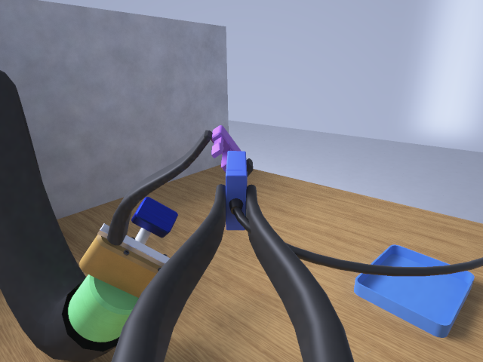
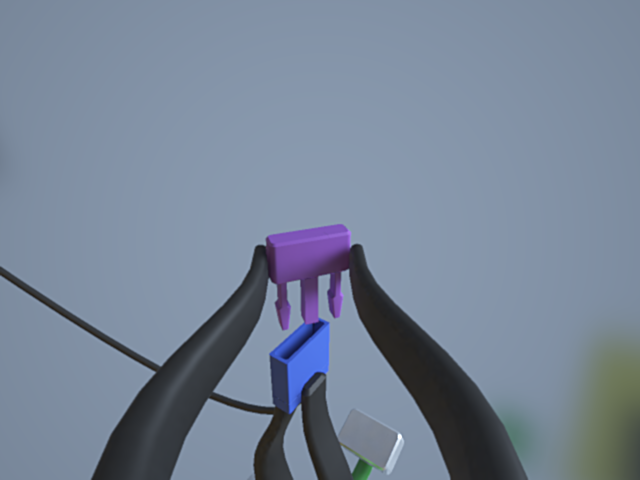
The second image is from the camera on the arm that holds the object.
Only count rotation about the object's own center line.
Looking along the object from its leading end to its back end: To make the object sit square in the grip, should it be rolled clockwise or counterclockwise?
Counterclockwise
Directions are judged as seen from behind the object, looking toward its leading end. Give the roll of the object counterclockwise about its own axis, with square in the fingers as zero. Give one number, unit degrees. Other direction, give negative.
+19
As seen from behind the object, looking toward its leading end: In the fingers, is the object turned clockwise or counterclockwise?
Counterclockwise
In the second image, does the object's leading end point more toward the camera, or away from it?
Away
